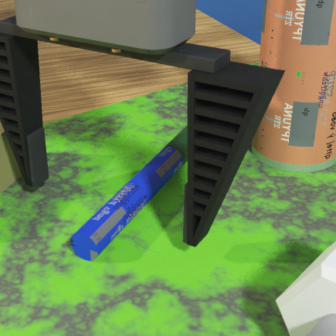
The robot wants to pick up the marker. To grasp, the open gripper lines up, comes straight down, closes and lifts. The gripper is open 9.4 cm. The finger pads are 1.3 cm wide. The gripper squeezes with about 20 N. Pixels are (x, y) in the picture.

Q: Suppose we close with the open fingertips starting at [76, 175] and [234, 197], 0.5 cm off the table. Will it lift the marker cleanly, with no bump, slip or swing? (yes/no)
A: yes
